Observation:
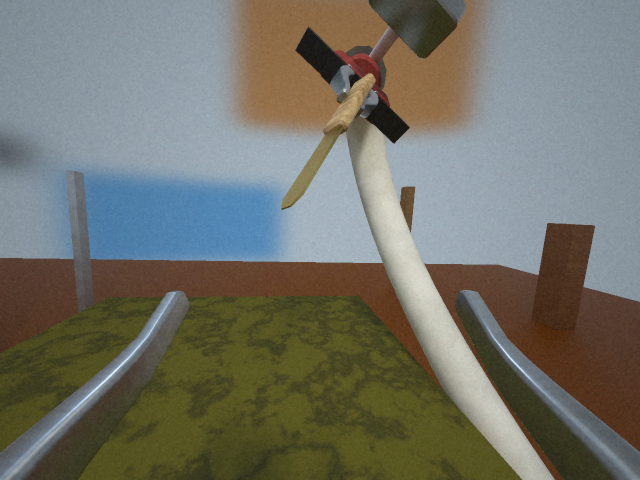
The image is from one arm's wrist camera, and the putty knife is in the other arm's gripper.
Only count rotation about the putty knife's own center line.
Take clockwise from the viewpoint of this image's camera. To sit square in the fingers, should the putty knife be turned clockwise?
No
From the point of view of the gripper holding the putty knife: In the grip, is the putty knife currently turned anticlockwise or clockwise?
Anticlockwise
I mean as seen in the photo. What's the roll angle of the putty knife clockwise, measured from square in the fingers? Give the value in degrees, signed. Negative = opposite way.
16.9
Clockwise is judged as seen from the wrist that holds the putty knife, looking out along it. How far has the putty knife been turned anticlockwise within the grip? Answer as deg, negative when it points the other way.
16.9
